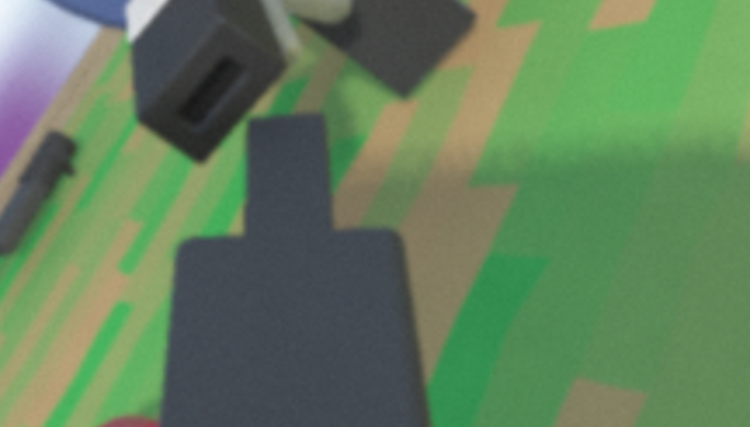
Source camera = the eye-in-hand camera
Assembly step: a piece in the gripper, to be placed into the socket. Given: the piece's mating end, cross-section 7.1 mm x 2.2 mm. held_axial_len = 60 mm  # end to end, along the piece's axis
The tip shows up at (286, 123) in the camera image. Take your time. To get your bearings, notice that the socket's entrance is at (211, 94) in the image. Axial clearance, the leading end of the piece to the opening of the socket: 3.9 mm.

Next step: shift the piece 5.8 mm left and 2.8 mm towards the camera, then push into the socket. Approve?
No. Tilt the piece's rear end 10.6° right and 9.3° towards the camera, pivoting on its tip. Roll it 42.3° counterclockwise, as seen from its rear end. Then make that move, and guide it straight in.
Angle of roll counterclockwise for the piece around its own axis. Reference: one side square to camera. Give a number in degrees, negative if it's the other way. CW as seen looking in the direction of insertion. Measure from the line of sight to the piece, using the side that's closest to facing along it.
5.6
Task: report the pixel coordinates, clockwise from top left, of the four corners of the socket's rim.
(226, 57), (246, 72), (196, 130), (176, 115)
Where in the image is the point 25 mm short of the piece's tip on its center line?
(292, 345)
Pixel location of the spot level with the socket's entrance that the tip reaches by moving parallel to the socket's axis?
(279, 104)
